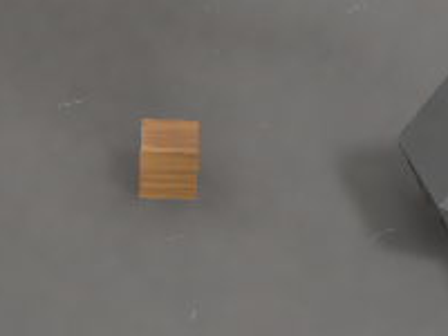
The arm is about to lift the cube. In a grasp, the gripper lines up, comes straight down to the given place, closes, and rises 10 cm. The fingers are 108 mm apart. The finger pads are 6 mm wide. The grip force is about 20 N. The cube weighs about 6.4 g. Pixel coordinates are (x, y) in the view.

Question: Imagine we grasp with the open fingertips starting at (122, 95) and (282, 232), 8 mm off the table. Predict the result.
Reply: It slips out as the fingers close.
